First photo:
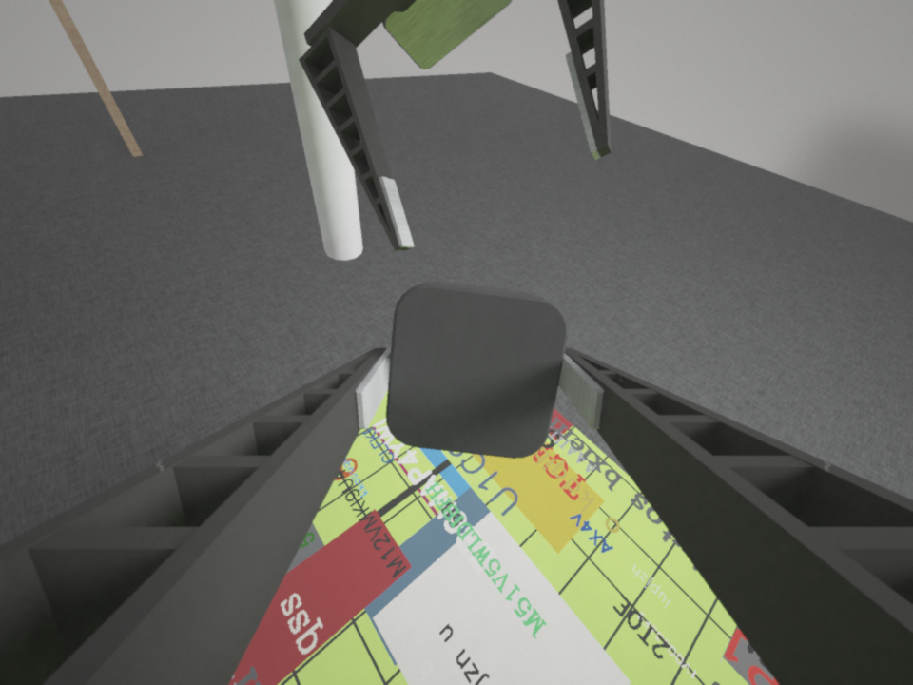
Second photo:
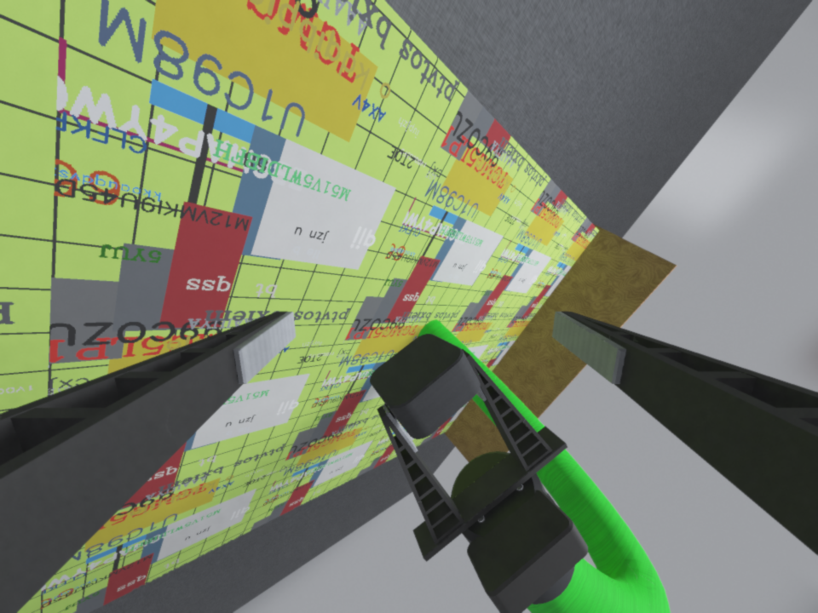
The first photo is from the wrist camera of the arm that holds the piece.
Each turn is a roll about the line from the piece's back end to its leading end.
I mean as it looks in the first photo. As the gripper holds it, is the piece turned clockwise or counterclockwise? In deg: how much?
clockwise, 7 degrees

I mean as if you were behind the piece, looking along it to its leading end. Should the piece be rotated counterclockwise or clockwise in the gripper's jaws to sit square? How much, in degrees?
counterclockwise, 7 degrees

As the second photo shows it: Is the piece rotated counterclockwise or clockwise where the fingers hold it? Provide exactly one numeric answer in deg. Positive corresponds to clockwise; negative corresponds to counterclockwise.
-7

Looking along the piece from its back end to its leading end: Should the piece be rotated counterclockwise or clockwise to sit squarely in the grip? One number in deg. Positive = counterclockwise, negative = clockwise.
7
